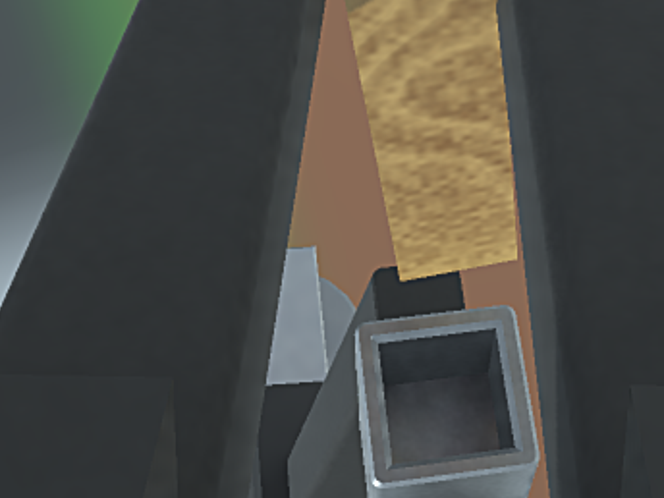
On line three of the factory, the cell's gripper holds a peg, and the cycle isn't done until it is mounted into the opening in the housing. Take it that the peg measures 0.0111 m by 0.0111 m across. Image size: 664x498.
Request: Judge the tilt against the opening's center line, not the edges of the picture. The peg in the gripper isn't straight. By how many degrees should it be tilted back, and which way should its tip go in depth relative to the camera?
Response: 5.7°, tip away from the camera
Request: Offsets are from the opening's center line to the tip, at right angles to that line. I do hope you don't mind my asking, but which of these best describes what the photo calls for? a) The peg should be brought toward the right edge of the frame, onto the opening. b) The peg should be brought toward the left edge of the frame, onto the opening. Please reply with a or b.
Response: a
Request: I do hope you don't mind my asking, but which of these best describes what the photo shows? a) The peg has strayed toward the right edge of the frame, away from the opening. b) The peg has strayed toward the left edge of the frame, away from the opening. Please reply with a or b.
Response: b
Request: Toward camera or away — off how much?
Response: 12.3 mm away from the camera.
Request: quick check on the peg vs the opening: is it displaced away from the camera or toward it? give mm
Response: away from the camera, 12.3 mm
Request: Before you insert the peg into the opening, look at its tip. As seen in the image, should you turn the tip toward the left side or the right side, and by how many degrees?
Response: The left side, 6.2 degrees
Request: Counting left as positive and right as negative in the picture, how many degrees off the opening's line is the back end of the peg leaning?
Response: 6.2°
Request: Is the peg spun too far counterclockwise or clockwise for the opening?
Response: Counterclockwise
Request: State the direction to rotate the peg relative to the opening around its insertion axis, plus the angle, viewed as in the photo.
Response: clockwise, 2.0°
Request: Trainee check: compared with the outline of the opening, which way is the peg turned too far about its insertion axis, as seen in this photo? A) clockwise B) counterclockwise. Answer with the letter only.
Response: B
